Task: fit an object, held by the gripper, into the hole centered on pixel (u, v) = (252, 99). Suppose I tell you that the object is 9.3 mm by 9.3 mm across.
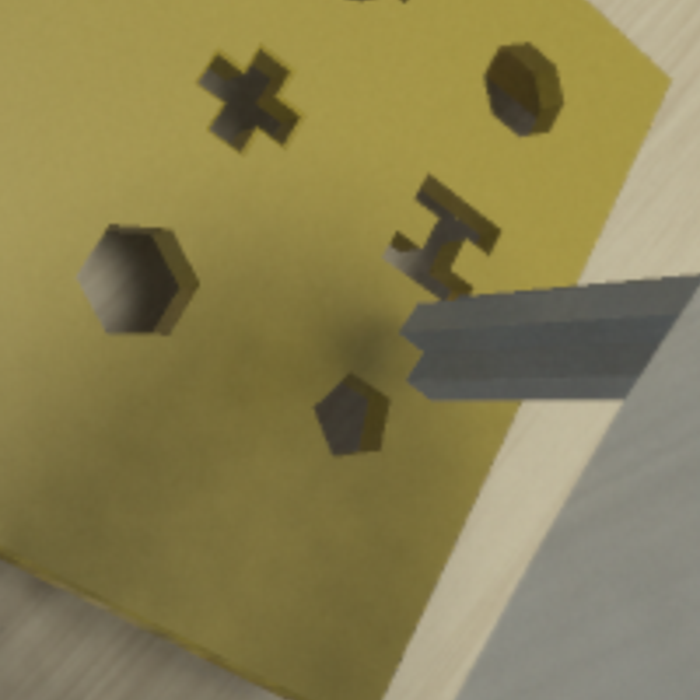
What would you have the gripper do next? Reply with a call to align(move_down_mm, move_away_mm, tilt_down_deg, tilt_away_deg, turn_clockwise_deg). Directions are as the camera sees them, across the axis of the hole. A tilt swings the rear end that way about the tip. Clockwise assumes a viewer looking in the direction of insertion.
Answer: align(-26.0, -4.6, -1, 3, -4)

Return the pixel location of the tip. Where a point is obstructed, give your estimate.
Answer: [442, 348]

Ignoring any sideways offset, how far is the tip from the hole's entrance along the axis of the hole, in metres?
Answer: 0.0138 m

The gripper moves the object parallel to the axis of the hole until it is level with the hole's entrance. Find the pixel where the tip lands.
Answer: [362, 357]

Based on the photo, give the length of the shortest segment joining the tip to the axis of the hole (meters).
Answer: 0.0264 m
